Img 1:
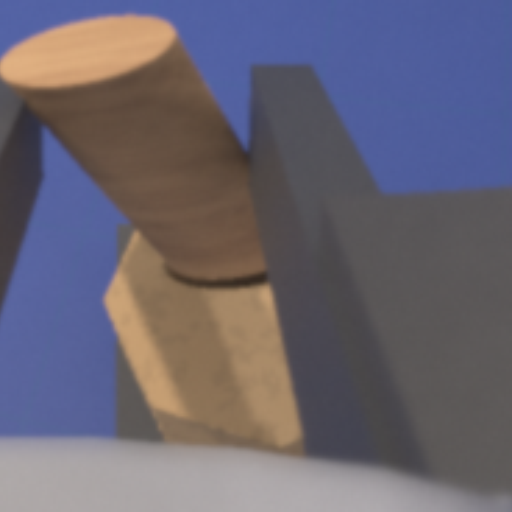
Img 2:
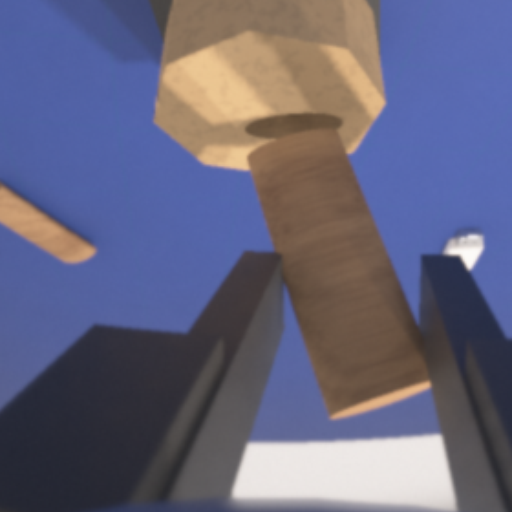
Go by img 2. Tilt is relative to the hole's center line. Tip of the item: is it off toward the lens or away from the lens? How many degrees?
Away from the lens, 2°
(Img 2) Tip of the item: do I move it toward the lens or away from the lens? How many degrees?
Toward the lens, 2°
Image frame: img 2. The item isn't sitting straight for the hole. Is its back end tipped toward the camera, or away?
Toward
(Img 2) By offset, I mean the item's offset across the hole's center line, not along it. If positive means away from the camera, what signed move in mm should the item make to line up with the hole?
+1.4 mm
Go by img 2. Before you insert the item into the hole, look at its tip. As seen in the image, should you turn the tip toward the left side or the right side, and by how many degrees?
The right side, 14 degrees
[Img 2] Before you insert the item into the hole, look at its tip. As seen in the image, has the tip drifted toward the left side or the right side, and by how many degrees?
The left side, 14 degrees
